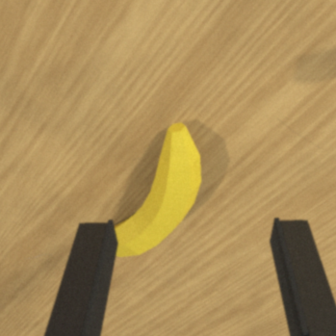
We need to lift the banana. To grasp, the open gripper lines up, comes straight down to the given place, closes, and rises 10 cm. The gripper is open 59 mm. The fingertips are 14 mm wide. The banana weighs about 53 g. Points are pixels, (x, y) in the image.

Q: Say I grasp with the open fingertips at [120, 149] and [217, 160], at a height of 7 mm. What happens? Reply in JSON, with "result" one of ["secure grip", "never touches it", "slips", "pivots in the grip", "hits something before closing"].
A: {"result": "secure grip"}
